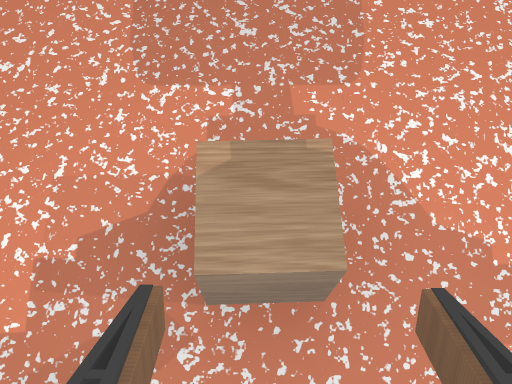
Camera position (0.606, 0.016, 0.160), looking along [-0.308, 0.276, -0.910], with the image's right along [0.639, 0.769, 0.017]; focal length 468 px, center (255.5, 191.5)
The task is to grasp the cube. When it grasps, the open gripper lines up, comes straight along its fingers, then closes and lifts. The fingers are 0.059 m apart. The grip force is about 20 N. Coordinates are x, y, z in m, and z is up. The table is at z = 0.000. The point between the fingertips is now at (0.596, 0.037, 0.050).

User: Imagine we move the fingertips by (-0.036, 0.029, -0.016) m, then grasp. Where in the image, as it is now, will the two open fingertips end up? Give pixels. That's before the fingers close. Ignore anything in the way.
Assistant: (182, 162) and (375, 165)

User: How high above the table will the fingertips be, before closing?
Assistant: 0.034 m

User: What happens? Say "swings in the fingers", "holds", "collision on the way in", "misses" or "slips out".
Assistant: holds
